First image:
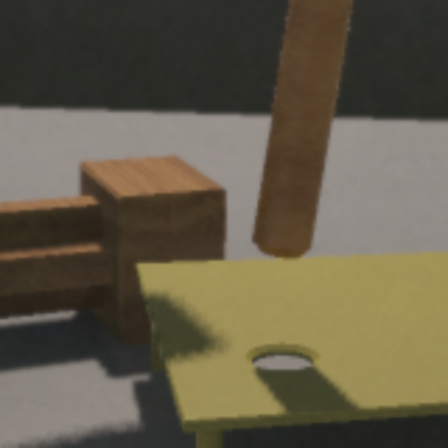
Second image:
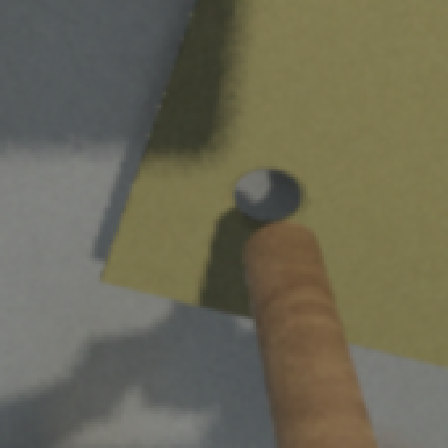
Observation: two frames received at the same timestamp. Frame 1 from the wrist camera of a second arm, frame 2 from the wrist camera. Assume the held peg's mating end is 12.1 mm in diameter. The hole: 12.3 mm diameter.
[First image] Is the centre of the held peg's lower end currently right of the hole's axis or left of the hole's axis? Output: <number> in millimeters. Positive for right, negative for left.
-1
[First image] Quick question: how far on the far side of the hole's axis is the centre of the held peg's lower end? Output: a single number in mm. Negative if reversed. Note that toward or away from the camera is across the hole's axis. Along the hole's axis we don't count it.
7
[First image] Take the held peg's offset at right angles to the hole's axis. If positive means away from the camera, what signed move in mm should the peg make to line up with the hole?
-7 mm
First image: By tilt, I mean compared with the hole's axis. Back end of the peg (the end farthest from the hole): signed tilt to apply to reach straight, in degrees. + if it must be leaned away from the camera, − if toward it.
-5.5°
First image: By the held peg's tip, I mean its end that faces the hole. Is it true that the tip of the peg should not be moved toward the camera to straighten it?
Yes
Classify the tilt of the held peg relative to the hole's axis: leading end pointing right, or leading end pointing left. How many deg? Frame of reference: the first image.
7.9° left
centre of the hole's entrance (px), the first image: (282, 356)
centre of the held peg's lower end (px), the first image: (280, 253)
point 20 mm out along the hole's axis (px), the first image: (285, 260)
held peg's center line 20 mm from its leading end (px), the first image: (296, 156)
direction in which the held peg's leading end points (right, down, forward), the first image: [-0.17, 0.98, 0.12]
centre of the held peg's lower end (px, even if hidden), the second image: (279, 244)
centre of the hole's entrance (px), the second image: (267, 201)
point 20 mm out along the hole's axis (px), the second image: (263, 277)
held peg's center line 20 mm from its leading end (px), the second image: (300, 335)
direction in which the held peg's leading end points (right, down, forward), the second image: [-0.23, -0.51, 0.83]
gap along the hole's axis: 19 mm
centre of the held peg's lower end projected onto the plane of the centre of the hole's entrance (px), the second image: (281, 172)
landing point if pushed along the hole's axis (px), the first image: (277, 344)
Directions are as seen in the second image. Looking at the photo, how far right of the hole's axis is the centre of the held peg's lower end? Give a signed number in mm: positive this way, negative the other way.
2
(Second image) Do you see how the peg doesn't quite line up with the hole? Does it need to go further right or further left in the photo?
It needs to go further left.
